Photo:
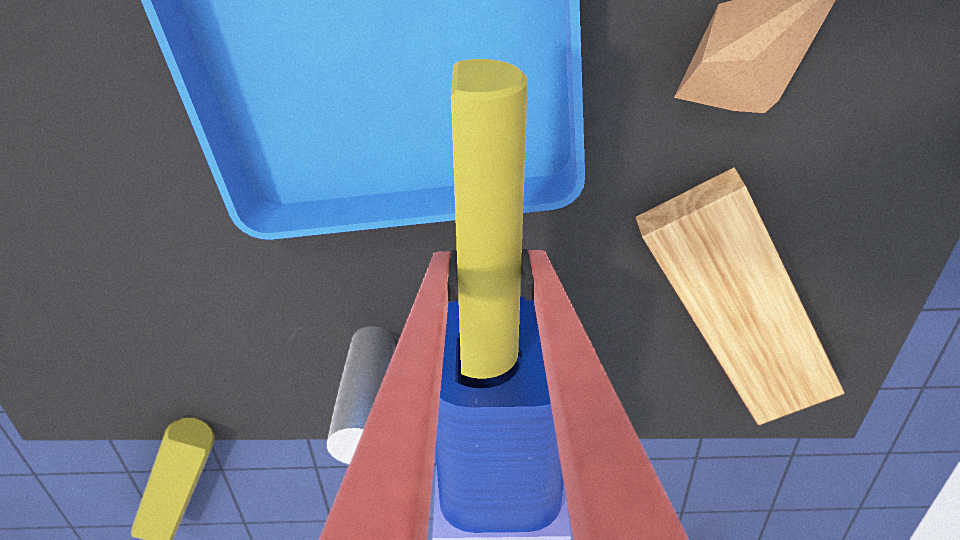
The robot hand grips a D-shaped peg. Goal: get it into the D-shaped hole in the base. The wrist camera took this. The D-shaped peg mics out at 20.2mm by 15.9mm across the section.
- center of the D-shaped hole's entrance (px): (481, 357)
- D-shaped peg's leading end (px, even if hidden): (482, 354)
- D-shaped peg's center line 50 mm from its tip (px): (480, 204)
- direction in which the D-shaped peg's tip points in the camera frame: [0.01, 0.79, 0.61]
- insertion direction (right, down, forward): [0.01, 0.79, 0.61]
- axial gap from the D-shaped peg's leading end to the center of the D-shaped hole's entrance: 1.8 mm
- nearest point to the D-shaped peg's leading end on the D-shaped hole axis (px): (481, 353)

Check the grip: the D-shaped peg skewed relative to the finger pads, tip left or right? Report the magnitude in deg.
0°

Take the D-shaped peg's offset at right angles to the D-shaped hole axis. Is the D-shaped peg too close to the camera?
Yes.

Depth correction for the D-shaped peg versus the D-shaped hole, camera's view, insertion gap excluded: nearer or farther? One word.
farther

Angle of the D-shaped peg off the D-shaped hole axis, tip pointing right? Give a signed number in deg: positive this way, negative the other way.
0

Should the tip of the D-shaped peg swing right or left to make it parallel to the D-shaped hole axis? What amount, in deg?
0°
